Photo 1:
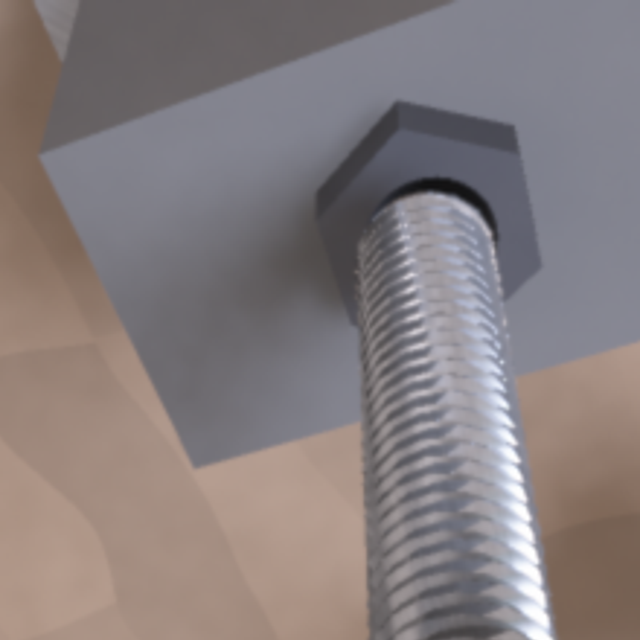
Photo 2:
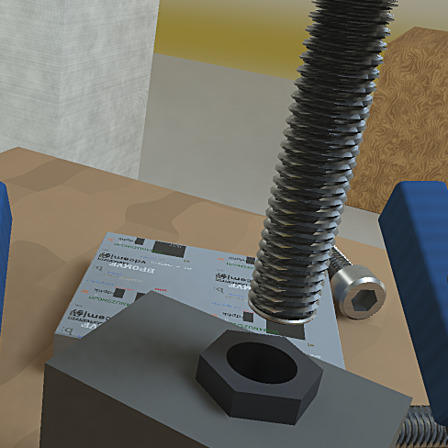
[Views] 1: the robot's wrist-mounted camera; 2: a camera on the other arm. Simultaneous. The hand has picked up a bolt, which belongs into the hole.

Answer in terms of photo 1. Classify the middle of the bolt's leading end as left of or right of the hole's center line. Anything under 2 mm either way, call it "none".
none
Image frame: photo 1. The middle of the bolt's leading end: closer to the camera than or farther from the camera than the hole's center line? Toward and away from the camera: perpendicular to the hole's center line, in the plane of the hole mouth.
closer
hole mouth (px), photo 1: (430, 244)
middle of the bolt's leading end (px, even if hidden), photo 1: (424, 259)
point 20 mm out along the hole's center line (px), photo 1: (440, 337)
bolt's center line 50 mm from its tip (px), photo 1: (452, 552)
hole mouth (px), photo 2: (261, 362)
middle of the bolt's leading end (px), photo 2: (280, 308)
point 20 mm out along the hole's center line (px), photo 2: (279, 287)
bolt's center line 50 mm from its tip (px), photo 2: (333, 91)
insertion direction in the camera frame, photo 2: [-0.10, 0.89, 0.44]
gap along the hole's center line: 12.2 mm
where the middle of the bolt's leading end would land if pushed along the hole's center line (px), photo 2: (270, 352)
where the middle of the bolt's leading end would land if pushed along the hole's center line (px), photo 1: (419, 204)
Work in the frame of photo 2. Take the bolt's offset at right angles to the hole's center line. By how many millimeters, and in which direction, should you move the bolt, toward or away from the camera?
5.1 mm toward the camera
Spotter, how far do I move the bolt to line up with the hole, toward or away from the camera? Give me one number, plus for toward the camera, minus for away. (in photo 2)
+5.1 mm
